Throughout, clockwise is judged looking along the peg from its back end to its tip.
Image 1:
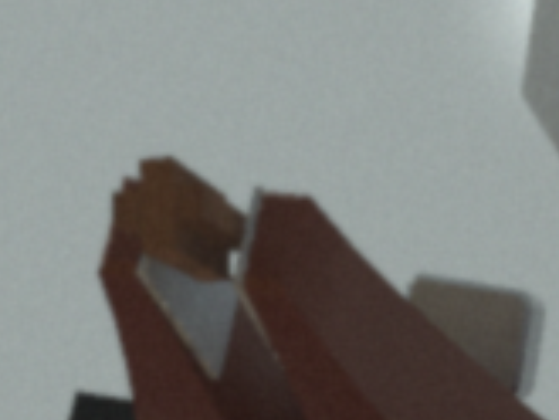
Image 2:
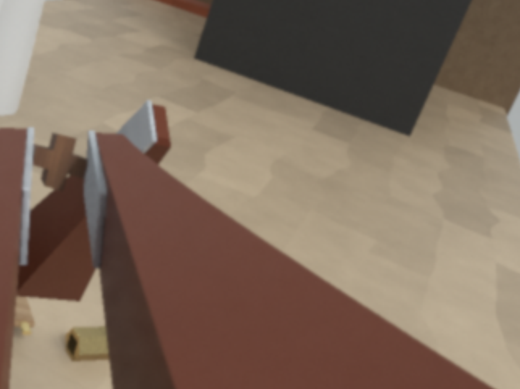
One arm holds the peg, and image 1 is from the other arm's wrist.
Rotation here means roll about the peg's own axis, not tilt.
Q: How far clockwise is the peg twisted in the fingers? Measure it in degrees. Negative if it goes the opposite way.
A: 11
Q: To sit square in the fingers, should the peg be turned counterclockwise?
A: yes
